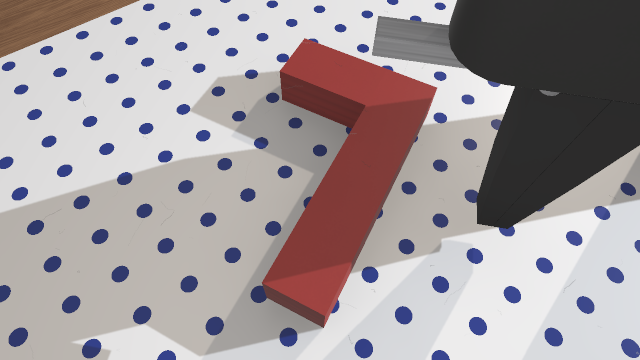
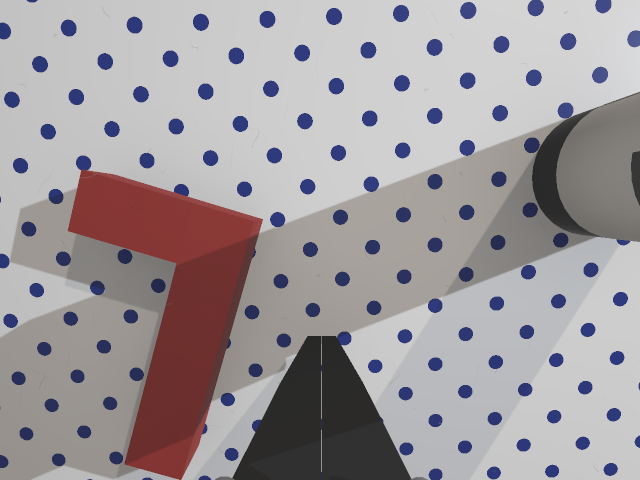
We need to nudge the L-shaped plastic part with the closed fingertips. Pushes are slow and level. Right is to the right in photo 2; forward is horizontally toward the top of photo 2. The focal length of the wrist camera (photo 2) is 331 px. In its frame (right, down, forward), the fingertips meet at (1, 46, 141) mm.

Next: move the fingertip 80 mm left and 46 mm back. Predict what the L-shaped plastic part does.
It slides, and turns clockwise by about 20° (seen from above).
